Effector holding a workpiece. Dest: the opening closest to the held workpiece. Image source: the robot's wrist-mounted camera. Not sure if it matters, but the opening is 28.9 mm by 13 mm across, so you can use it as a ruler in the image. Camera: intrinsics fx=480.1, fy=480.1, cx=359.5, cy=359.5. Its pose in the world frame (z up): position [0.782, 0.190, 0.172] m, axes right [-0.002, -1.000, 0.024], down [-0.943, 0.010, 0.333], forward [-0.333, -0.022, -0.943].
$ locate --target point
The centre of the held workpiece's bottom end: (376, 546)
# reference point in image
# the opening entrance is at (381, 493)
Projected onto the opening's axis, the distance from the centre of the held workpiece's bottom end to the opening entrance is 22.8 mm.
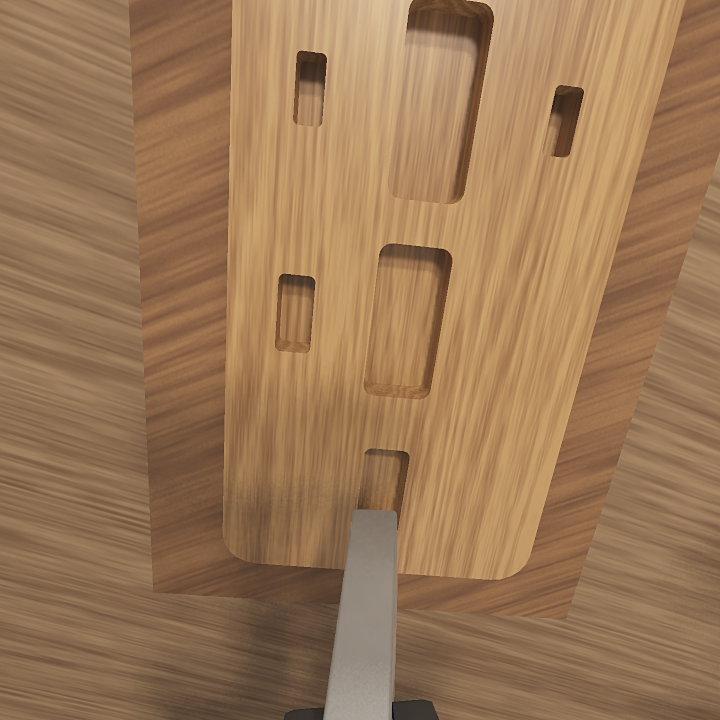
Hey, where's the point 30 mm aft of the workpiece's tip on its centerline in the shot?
(366, 673)
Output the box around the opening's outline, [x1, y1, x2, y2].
[354, 447, 410, 535]
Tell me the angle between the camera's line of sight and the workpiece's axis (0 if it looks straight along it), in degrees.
49.9 degrees
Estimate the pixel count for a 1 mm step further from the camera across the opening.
2.9
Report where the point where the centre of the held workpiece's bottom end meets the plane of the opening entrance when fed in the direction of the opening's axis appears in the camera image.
(372, 491)
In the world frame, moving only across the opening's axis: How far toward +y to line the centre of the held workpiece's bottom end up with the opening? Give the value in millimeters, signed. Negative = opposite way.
-2.8
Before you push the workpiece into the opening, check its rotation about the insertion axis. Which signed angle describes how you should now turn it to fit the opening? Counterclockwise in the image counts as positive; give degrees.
-8.6°
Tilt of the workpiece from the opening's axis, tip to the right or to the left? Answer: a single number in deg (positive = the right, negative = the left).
7.6
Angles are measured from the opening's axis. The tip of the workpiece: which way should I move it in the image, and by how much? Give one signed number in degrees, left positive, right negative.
7.6°
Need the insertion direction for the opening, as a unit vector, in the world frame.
[0.00, 0.00, -1.00]
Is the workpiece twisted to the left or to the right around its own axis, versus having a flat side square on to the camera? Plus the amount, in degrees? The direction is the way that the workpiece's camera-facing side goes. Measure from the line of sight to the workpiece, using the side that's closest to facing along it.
left, 4.8 degrees
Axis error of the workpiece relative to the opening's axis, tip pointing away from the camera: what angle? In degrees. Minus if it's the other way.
-8.6
